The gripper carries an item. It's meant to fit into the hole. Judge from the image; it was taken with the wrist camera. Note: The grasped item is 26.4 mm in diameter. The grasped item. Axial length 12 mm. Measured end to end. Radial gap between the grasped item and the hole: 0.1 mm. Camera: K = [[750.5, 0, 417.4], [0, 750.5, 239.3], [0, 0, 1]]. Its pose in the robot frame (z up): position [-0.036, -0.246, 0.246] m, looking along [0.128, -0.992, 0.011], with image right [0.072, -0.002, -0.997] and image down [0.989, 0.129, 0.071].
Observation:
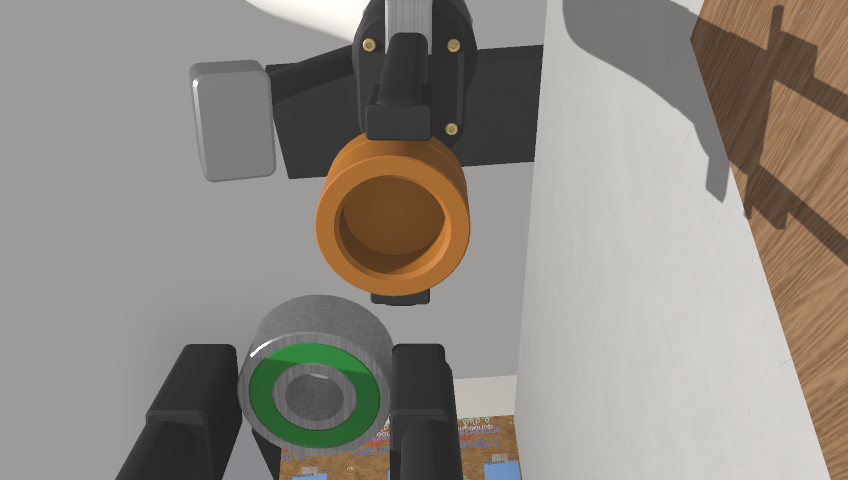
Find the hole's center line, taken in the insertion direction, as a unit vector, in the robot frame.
[-0.33, -0.94, -0.04]
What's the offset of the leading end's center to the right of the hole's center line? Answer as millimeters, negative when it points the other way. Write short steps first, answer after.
Leading end at (323, 356), hole at (392, 229)
Gap along the axis ≈ 52.2 mm
Pushed straight in, it lands at (351, 231)
Its miss has a component of 40.1 px to the left
Scale that way ≈ 4.08 px/mm
Offset = 40.1 / 4.08 = 9.8 mm
Answer: -9.8
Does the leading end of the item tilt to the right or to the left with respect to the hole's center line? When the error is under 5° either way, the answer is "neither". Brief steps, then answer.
Leading end at (323, 356)
10 mm back along its center line: (316, 390)
If it were straight, that would be at (316, 390)
The difference has a component of 0.0 px to the left
At about 5.84 px/mm, that's 0.0 / 5.84 = 0.0 mm
Its back end leans asin(0.0 / 10) = 0° that way
Answer: neither
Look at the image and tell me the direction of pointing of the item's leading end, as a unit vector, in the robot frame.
[-0.33, -0.94, -0.04]
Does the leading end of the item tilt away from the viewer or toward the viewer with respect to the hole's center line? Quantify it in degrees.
0°
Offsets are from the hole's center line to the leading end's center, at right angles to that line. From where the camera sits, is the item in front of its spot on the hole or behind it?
behind
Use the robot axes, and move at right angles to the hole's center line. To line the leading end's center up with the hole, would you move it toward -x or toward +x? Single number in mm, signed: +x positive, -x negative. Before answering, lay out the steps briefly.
Move to the right ≈ 9.8 mm, along [0.24, -0.04, -0.97]
Move away from the viewer ≈ -2.4 mm, along [0.91, -0.33, 0.24]
x: 9.8 × 0.24 + -2.4 × 0.91 = 0.2 mm
Answer: 0.2
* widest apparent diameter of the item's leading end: 144 px
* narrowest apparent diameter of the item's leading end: 117 px
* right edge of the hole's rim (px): (445, 238)
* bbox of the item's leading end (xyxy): [252, 295, 394, 412]
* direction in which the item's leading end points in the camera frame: [0.02, -0.45, 0.89]
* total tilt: 0°
